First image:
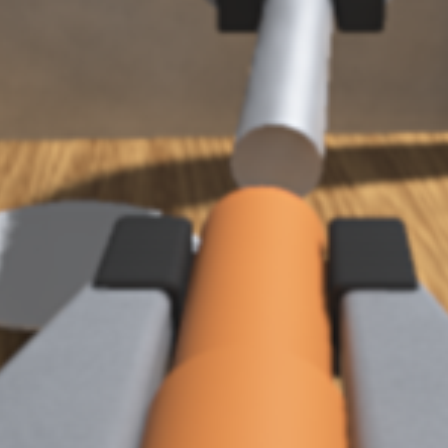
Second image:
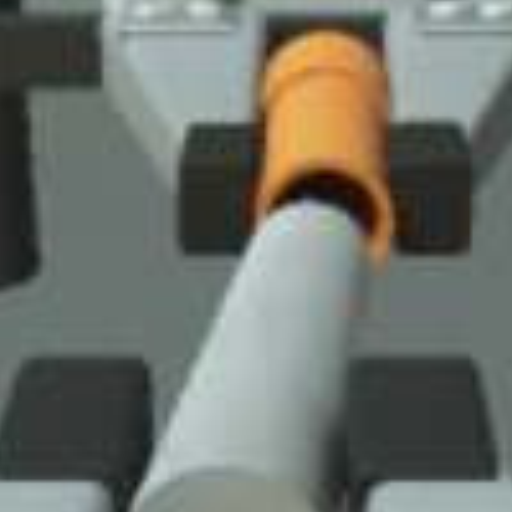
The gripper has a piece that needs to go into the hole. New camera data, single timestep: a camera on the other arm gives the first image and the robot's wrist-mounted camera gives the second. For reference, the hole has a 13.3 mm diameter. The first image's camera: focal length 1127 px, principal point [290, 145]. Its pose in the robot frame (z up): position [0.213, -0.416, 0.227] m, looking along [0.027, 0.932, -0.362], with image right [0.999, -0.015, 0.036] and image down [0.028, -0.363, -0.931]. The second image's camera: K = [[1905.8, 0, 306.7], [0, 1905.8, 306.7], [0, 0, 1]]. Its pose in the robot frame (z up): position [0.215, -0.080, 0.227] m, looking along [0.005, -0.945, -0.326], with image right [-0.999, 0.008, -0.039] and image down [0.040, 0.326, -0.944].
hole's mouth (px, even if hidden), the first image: [261, 245]
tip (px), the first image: [276, 164]
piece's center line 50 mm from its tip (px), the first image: [294, 36]
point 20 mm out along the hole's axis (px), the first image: [266, 185]
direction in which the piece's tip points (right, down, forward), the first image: [-0.05, 0.45, -0.89]
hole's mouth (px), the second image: [324, 224]
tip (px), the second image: [309, 264]
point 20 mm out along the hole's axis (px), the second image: [323, 282]
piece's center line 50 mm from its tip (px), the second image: [271, 400]
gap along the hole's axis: 21.6 mm
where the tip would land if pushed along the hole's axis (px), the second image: [312, 203]
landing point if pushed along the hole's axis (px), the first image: [273, 227]

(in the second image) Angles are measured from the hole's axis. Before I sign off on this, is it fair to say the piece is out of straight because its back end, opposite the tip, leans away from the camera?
No

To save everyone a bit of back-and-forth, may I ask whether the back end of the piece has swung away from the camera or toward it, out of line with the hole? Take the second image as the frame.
Toward

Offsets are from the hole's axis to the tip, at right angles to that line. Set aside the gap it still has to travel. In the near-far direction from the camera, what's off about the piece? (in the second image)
It's too near the camera.

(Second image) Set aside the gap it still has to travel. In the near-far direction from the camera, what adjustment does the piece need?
Move it farther from the camera.

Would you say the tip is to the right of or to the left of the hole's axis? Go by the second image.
left

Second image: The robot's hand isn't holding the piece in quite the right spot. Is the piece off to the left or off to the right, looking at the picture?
It's off to the left.

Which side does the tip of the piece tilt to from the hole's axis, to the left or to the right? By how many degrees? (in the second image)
right, 3 degrees

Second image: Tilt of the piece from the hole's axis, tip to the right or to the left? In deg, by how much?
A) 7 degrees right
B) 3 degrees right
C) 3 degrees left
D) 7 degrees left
B
